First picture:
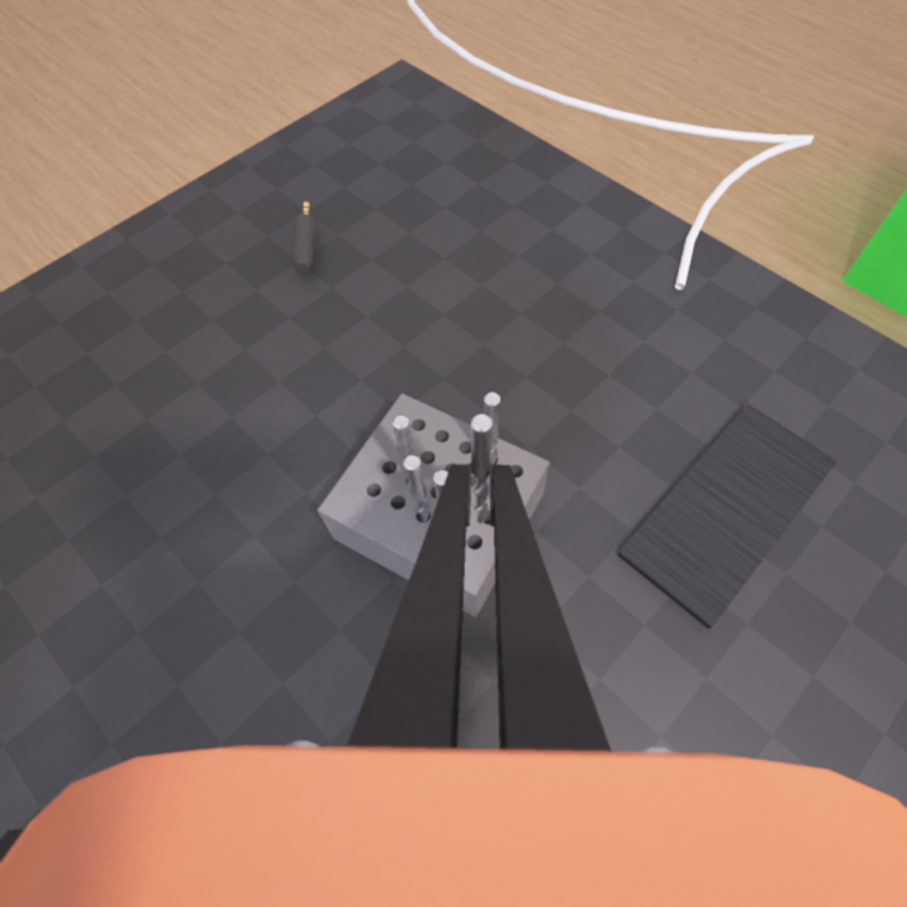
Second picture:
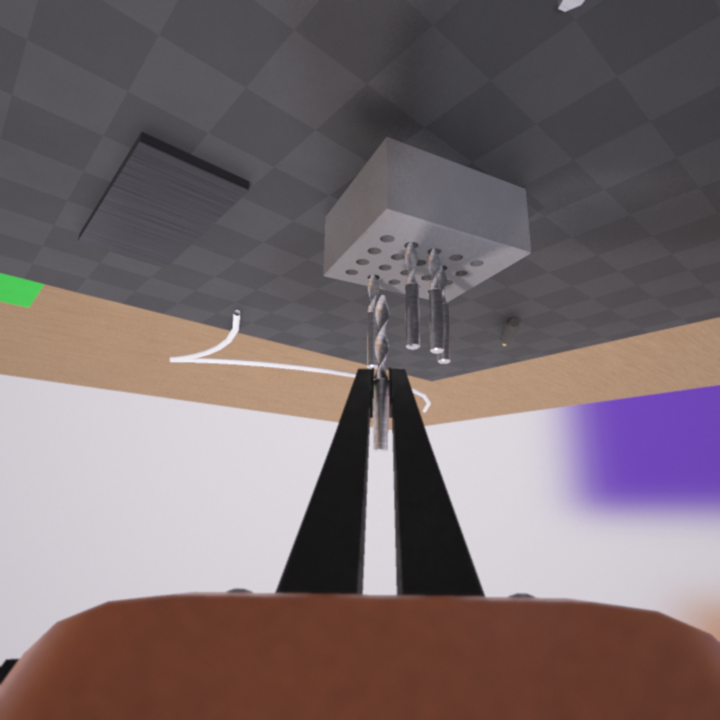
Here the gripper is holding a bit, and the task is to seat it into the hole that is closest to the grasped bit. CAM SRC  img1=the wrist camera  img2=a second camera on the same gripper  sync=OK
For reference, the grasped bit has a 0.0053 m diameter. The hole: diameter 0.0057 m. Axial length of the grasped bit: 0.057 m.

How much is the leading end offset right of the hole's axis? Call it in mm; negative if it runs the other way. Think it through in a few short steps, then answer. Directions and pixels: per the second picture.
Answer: Leading end at (382, 297), hole at (387, 238)
Gap along the axis ≈ 24.7 mm
Pushed straight in, it lands at (382, 238)
Its miss has a component of 4.6 px left
Scale that way ≈ 2.59 px/mm
Offset = 4.6 / 2.59 = 1.8 mm
Answer: -1.8
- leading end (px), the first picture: (479, 516)
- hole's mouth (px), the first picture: (474, 542)
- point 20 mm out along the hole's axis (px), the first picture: (474, 520)
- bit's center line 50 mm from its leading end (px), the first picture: (481, 435)
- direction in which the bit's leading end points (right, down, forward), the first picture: [0.01, 0.50, 0.87]
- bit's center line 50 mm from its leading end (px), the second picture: (380, 432)
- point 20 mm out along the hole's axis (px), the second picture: (387, 286)
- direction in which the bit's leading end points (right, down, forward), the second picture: [0.02, -0.97, 0.25]
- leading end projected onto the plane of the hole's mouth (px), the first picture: (479, 543)
